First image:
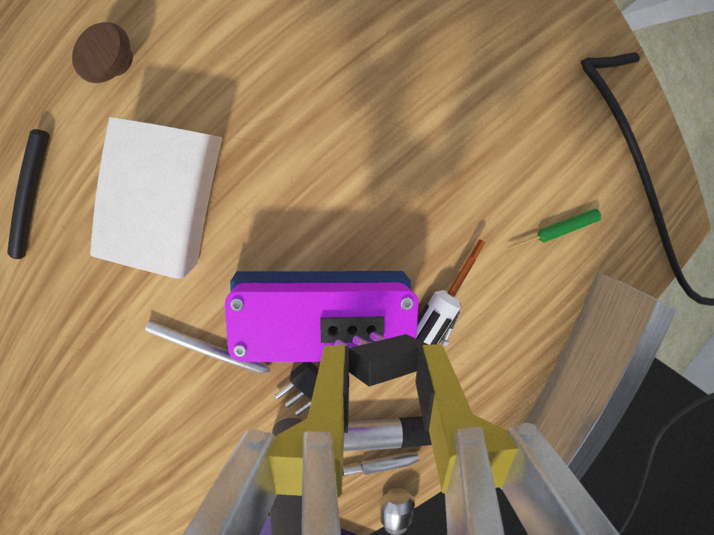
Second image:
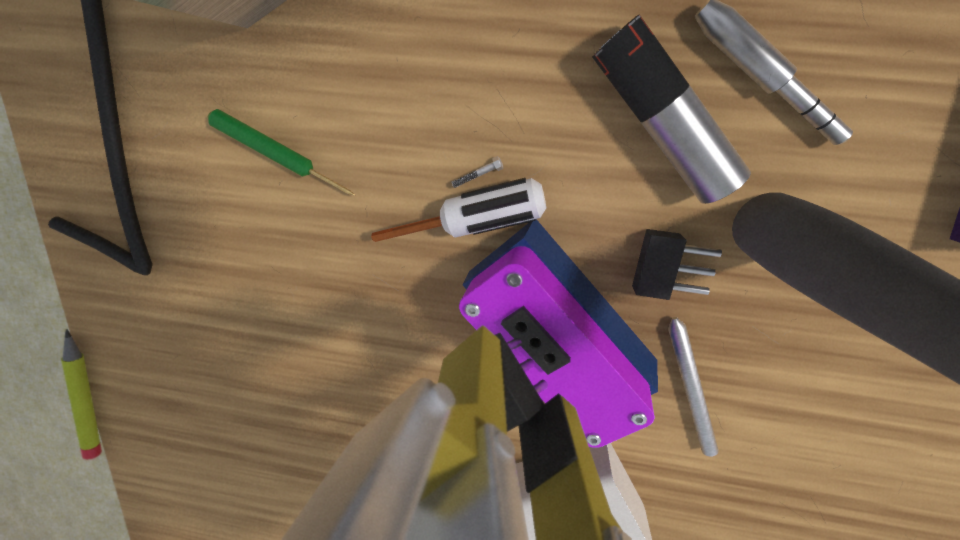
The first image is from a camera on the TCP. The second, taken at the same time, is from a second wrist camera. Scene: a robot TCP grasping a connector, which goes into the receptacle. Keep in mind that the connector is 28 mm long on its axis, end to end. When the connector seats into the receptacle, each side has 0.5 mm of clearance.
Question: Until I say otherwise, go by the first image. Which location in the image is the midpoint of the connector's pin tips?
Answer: (356, 339)
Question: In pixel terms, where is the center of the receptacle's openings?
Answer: (352, 330)
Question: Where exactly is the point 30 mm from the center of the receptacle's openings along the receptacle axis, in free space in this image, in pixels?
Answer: (362, 359)
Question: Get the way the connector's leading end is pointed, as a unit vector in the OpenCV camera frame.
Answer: [-0.54, -0.16, 0.83]
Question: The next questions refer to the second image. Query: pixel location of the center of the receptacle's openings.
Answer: (535, 343)
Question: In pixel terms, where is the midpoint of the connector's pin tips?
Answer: (530, 363)
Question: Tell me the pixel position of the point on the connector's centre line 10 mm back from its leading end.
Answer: (517, 370)
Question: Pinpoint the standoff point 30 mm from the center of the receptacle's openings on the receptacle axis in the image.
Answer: (523, 399)
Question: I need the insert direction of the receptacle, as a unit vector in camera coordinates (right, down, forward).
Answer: [0.23, -0.41, 0.88]
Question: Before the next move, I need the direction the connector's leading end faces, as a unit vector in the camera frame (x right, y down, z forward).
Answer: [0.49, -0.06, 0.87]
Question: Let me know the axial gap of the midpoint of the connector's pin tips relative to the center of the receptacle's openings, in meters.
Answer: 0.0115 m
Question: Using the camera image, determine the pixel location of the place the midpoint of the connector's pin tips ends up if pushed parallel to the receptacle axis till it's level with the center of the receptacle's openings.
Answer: (534, 343)
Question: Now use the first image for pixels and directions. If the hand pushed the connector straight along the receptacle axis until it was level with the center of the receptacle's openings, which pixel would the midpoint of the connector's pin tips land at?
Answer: (352, 329)
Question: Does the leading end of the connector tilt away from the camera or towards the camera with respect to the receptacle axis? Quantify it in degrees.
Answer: towards, 9°
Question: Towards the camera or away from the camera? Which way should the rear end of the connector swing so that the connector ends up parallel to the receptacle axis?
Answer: towards
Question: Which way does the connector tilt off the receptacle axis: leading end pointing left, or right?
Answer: left
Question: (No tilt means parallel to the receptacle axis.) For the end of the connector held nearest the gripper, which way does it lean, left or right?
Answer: right
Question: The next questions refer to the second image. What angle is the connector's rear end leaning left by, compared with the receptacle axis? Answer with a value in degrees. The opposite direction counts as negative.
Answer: 19
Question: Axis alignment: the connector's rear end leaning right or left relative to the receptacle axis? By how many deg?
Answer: left, 19°
